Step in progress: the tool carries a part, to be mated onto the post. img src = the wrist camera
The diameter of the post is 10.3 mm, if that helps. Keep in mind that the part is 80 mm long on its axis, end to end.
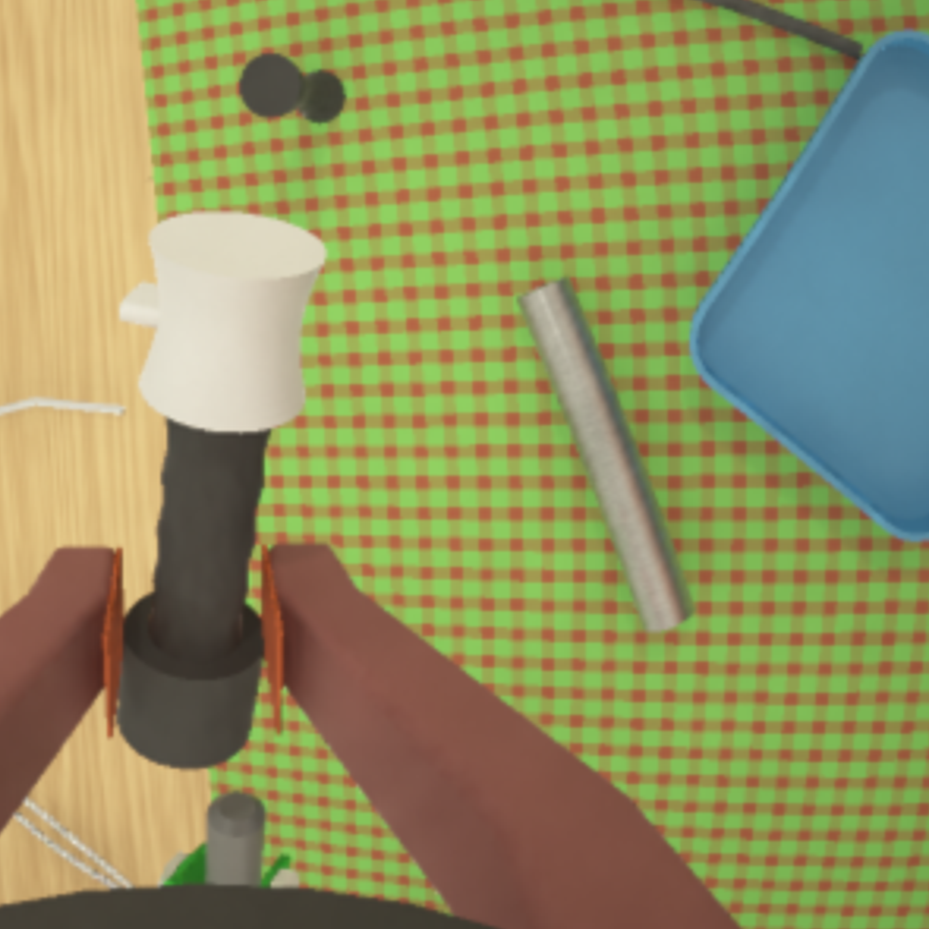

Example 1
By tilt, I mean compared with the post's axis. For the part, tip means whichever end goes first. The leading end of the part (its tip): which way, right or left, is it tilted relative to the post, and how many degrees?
Left, 5°
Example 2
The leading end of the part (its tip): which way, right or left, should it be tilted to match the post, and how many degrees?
Right, 5°
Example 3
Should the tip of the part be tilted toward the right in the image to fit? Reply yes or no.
yes
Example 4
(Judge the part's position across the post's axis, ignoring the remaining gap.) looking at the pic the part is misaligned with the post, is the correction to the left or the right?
to the right
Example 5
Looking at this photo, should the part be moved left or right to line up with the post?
It should be moved right.
